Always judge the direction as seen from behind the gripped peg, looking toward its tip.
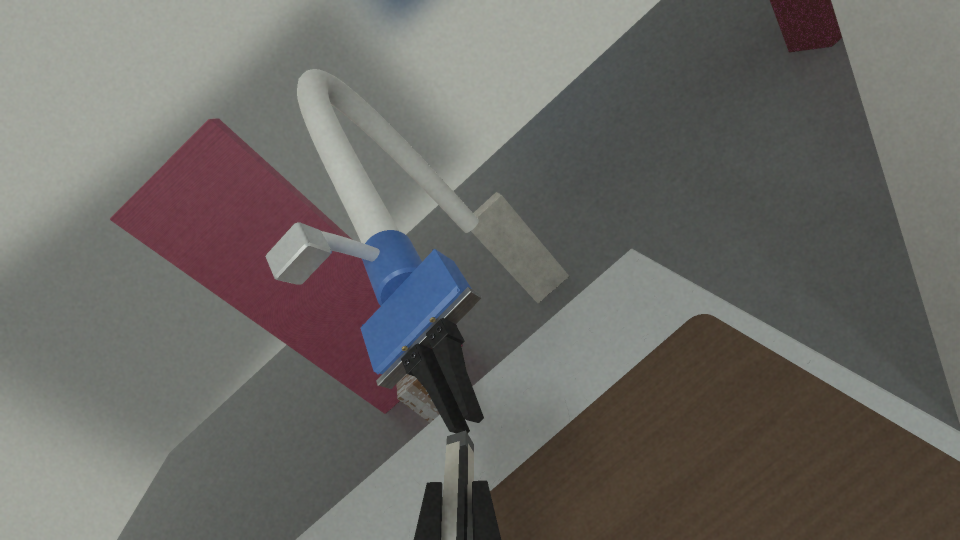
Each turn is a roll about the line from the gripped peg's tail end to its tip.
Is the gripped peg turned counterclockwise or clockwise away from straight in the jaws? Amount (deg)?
counterclockwise, 24 degrees
